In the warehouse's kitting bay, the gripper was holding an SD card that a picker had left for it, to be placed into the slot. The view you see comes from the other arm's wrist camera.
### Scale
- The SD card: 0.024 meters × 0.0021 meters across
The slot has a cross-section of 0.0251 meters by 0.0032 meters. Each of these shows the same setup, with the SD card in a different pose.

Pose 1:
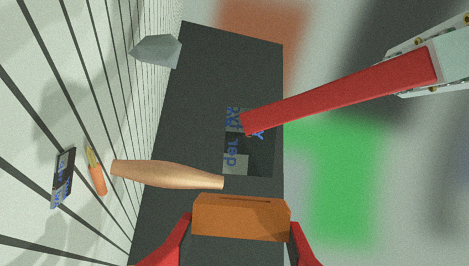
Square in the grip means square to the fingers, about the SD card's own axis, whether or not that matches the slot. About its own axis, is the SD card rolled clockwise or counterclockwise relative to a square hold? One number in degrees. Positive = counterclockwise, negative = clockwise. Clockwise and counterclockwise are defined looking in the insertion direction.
0.0
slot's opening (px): (244, 199)
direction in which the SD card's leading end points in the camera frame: [-0.08, 1.00, 0.04]
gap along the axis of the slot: 11.9 mm

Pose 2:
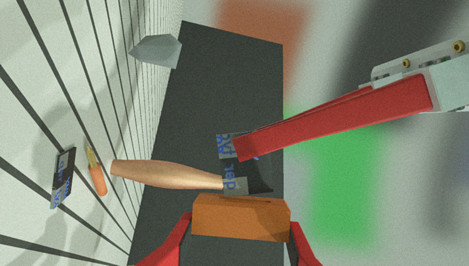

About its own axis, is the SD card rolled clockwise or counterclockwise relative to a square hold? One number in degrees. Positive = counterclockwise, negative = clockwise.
-2.7
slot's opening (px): (244, 199)
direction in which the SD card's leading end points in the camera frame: [0.11, 0.95, 0.30]
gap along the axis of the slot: 2.5 mm

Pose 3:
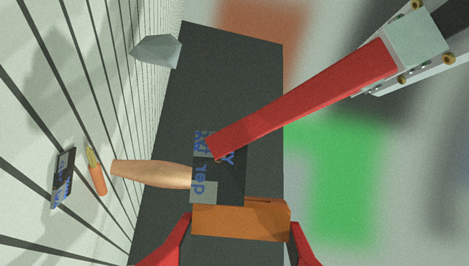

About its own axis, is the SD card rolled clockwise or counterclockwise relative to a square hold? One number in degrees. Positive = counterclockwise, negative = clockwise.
0.5
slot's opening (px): (244, 199)
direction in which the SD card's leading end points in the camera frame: [-0.07, 0.99, -0.13]
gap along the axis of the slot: 0.4 mm

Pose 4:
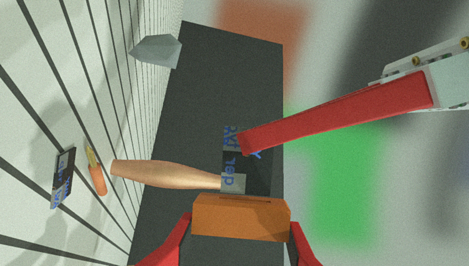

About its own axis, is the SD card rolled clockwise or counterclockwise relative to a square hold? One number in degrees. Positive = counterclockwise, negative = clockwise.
0.0
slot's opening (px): (244, 199)
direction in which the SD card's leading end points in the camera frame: [-0.07, 1.00, 0.04]
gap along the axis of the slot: 2.8 mm

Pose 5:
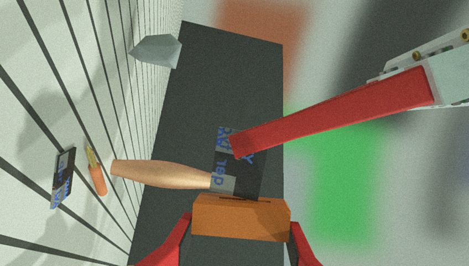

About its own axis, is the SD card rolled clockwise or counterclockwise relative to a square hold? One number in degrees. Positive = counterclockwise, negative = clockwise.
-3.4
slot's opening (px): (244, 199)
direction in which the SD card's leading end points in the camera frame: [-0.17, 0.96, 0.20]
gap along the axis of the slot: 1.7 mm
